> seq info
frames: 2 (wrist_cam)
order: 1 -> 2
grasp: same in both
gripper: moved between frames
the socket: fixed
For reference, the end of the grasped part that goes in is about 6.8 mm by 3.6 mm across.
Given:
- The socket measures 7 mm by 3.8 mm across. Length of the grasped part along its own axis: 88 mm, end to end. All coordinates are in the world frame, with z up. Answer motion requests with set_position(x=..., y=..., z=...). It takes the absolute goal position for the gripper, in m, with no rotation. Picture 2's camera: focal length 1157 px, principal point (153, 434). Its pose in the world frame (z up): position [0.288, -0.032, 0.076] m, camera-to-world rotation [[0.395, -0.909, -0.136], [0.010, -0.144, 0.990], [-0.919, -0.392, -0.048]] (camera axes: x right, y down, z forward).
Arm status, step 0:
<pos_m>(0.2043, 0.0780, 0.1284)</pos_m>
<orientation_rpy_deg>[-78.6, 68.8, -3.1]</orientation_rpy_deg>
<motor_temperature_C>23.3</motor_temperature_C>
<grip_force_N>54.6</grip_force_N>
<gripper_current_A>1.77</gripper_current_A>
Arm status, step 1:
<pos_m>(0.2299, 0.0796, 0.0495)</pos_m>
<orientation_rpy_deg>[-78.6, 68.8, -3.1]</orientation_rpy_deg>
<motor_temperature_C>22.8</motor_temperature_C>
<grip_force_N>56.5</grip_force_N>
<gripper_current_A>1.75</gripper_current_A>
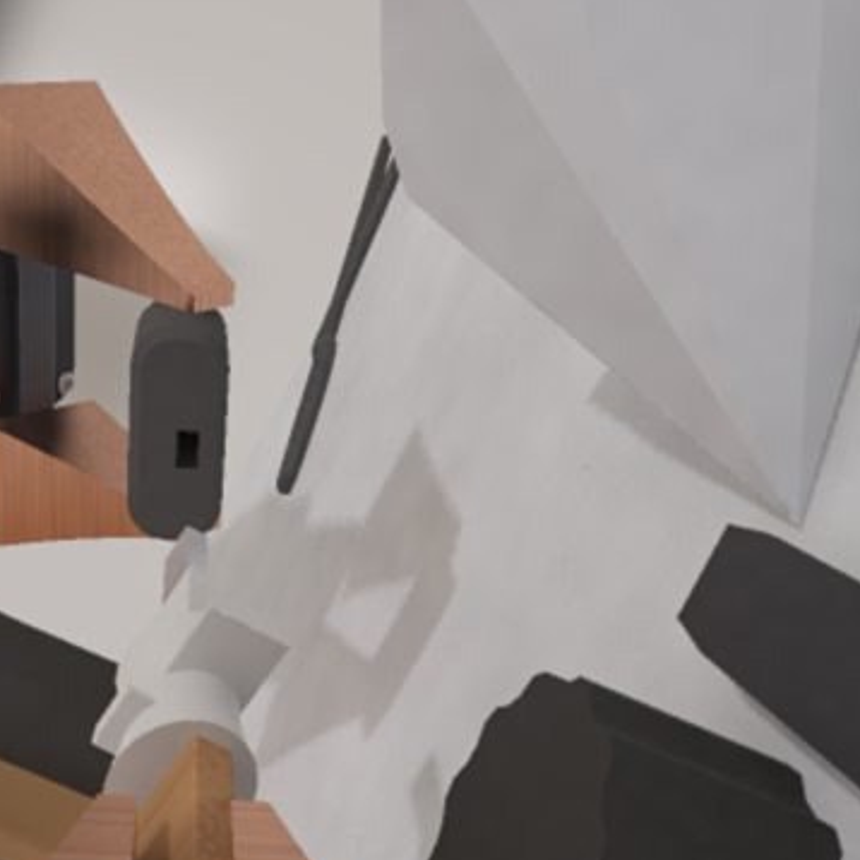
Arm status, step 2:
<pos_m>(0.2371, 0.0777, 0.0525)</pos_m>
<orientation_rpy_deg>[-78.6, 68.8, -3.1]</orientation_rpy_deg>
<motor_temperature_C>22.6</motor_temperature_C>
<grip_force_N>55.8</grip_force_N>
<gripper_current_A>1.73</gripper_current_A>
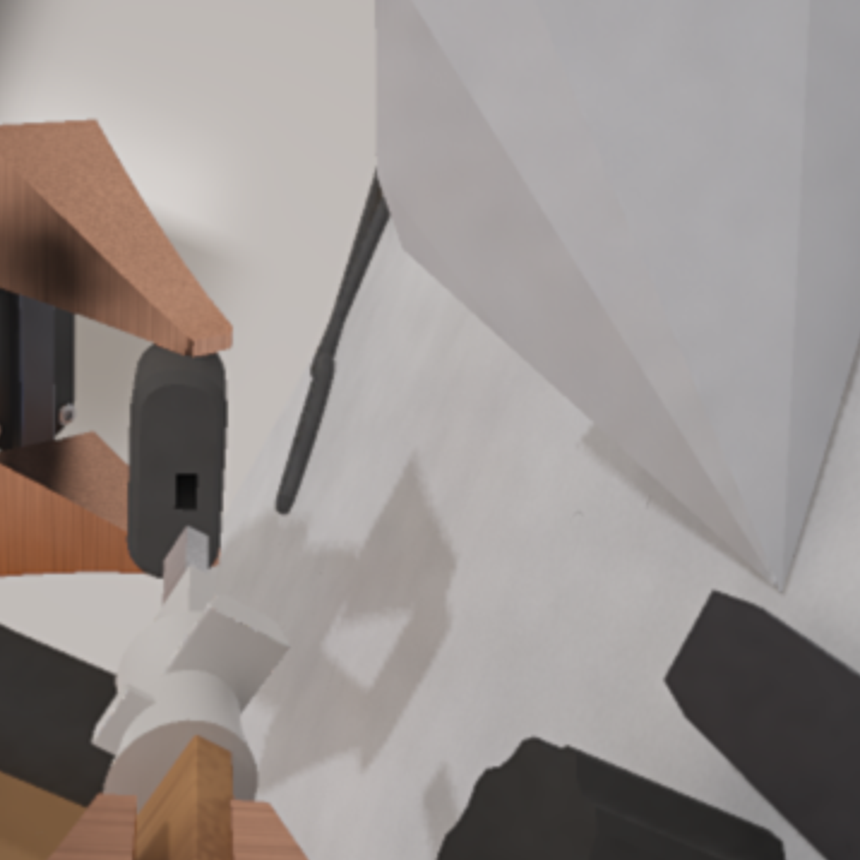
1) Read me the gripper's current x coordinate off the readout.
0.2371 m
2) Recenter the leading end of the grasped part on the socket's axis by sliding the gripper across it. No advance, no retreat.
set_position(x=0.2342, y=0.0785, z=0.0515)
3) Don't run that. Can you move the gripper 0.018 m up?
set_position(x=0.2371, y=0.0777, z=0.0705)
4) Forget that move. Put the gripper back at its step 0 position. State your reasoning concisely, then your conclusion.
Now at (0.2371, 0.0777, 0.0525)
Move by (-0.0328, 0.0003, 0.0759)
x: 0.2371 - 0.0328 = 0.2043
y: 0.0777 + 0.0003 = 0.0780
z: 0.0525 + 0.0759 = 0.1284
=> set_position(x=0.2043, y=0.0780, z=0.1284)
